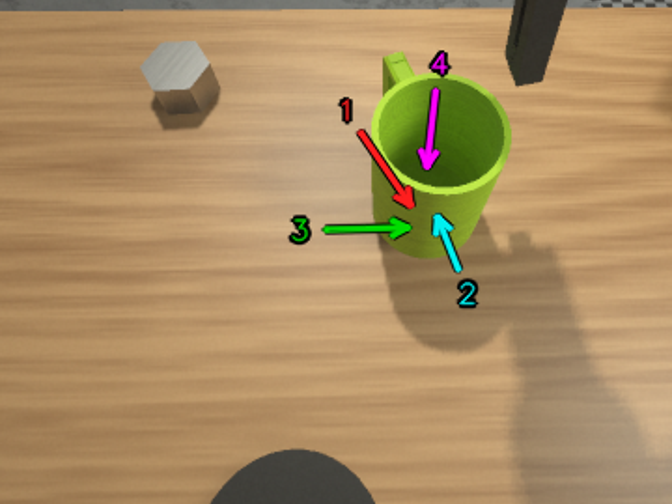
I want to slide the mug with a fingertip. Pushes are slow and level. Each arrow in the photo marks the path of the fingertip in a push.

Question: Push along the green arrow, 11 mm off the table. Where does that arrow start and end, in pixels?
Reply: From (326, 229) to (407, 227)

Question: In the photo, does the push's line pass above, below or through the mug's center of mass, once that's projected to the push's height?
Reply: Below it

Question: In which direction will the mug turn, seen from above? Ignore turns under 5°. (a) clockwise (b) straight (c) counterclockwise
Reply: c
